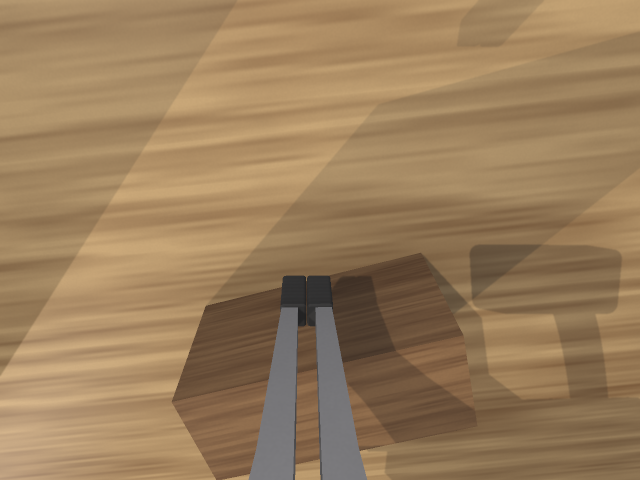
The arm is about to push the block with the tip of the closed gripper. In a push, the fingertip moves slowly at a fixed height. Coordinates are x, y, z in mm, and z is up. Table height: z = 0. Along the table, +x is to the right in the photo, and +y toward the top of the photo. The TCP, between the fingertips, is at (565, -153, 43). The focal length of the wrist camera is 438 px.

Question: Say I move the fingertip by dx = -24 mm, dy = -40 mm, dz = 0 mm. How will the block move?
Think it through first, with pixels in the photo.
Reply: The push goes from (306, 285) to (238, 386).
In the photo, it goes mostly down.
The center of mass is at (325, 359). Projected to the push's height, it's at (327, 391).
The push's line passes left of the center of mass.
Pushing down, left of the center of mass, turns it counterclockwise.
Answer: It slides, and turns counterclockwise by about 15° (seen from above).

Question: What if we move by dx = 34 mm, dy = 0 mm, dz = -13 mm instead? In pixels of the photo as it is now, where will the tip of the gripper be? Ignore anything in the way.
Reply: (407, 262)

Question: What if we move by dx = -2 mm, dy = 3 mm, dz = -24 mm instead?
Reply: (301, 243)

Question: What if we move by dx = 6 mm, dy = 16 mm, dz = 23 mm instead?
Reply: (330, 280)

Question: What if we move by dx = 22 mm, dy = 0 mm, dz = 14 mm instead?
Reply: (387, 310)

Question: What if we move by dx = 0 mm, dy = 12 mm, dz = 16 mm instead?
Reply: (306, 278)

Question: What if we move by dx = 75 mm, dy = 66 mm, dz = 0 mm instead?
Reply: (612, 48)

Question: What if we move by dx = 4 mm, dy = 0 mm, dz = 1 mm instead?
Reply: (318, 287)
